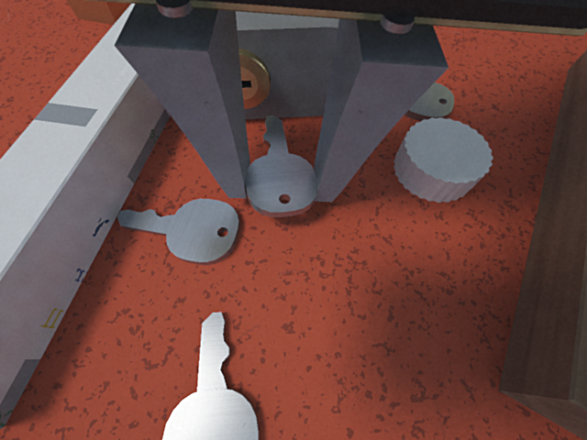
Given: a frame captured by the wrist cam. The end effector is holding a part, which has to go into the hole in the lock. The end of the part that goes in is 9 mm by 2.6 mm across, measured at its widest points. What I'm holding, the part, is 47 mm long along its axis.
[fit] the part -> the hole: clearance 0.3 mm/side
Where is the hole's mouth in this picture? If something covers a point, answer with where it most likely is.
(239, 84)
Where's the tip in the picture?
(270, 118)
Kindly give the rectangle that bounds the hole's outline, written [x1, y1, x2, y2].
[226, 80, 251, 88]
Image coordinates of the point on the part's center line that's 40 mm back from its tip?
(283, 198)
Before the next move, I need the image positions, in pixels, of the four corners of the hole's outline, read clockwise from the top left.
(226, 81), (250, 80), (251, 87), (228, 88)
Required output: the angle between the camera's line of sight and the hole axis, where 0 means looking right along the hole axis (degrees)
37°
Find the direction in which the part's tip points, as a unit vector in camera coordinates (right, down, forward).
[-0.16, -0.87, 0.46]
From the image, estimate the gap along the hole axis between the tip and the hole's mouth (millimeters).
9 mm
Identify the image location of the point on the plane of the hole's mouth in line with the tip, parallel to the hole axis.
(269, 102)
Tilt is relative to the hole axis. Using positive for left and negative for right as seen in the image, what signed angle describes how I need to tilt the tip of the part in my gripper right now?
-6°
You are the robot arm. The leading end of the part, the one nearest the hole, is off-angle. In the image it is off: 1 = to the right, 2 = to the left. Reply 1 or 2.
2
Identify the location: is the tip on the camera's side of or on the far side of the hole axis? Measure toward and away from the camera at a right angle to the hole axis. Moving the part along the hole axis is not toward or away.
Far side
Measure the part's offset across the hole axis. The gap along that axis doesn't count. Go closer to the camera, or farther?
Closer.
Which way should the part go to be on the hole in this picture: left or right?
left
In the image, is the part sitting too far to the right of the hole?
Yes
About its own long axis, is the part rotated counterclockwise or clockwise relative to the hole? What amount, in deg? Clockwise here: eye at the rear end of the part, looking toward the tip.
Clockwise, 4°
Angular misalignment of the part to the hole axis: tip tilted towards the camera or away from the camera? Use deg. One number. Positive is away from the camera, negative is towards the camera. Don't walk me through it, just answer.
1
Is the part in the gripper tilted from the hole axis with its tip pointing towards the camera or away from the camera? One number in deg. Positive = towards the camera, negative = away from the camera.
-1
